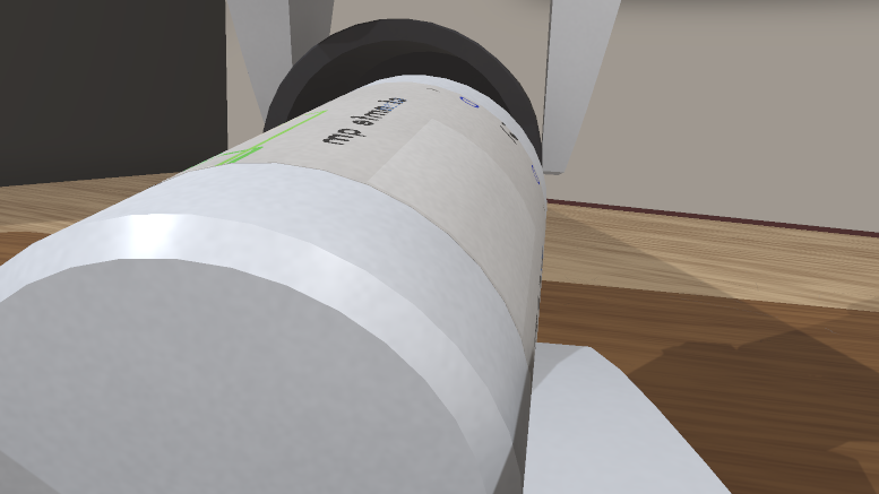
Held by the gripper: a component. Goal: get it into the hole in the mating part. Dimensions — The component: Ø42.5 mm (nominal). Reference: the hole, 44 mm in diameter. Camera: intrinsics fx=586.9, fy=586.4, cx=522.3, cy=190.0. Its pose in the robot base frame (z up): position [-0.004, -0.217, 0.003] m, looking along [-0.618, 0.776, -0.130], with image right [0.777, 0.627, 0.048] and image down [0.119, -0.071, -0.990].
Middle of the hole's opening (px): x=401, y=164
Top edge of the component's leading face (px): x=418, y=85
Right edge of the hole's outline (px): x=521, y=164
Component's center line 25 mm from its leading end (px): x=384, y=257
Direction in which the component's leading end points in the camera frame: [0.07, -0.32, 0.94]
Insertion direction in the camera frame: [0.02, -0.16, 0.99]
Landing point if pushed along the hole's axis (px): x=430, y=191
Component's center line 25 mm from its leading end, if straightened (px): x=391, y=228

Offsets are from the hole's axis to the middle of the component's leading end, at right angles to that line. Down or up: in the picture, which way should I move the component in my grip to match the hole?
up

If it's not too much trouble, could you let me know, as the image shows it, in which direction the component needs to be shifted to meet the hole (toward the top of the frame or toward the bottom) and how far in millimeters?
Toward the top of the frame, 5 mm

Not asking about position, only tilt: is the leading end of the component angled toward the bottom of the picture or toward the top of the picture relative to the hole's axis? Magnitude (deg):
10 deg up

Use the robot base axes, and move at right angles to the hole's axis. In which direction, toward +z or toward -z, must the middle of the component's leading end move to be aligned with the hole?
+z

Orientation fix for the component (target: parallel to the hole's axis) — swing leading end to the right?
No

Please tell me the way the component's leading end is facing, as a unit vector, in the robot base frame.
[-0.57, 0.80, 0.20]

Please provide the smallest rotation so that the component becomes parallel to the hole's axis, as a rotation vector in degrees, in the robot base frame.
[-8, -6, 2]

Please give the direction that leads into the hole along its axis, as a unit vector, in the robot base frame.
[-0.61, 0.79, 0.03]
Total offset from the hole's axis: 7 mm
